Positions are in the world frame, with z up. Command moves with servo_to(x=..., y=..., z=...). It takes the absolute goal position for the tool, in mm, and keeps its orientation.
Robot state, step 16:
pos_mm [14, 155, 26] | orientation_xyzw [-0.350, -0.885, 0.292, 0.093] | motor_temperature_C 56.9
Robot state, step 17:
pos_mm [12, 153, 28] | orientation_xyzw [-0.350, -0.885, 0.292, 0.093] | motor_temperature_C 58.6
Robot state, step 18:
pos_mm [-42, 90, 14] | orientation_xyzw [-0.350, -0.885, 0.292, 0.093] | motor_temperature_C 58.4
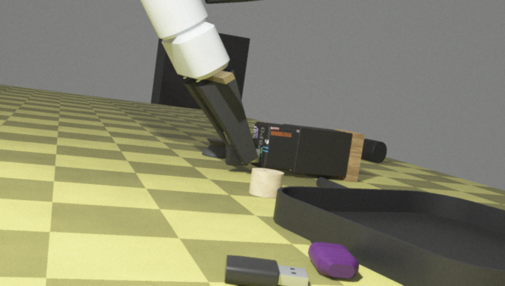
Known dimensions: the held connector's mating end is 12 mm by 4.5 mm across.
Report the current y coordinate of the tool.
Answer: 90

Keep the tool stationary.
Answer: servo_to(x=-42, y=90, z=14)

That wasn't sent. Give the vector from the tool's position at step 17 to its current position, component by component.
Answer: [-54, -63, -14]
